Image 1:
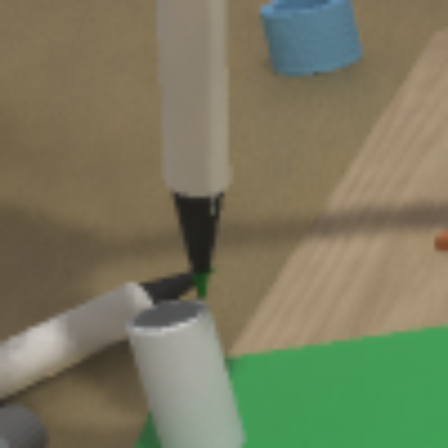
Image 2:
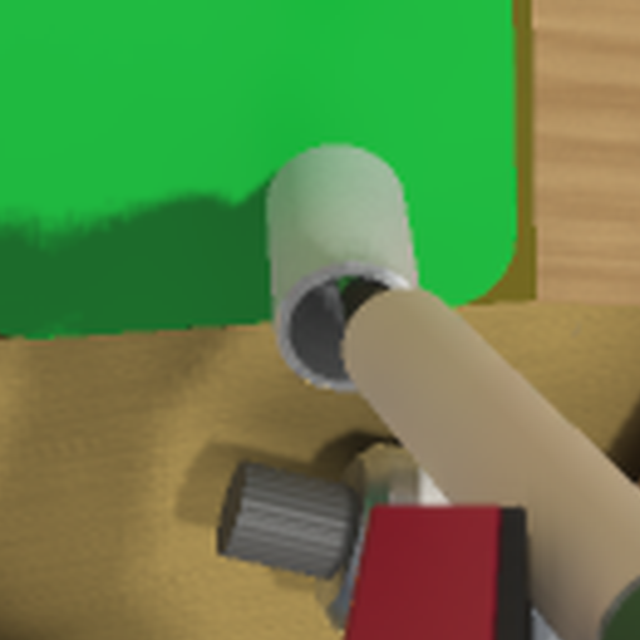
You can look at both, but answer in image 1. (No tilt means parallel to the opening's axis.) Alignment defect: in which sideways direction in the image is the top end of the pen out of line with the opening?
Right

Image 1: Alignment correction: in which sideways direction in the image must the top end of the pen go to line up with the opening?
Left

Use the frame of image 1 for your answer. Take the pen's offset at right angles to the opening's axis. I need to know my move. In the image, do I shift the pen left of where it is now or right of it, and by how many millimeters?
Left of it, 6 mm

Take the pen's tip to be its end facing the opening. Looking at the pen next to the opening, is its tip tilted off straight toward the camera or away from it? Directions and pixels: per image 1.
Its tip is tilted off away from the camera.

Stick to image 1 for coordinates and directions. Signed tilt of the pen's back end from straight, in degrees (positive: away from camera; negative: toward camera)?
-14°

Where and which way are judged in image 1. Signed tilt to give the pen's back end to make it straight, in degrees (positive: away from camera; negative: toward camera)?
+14°
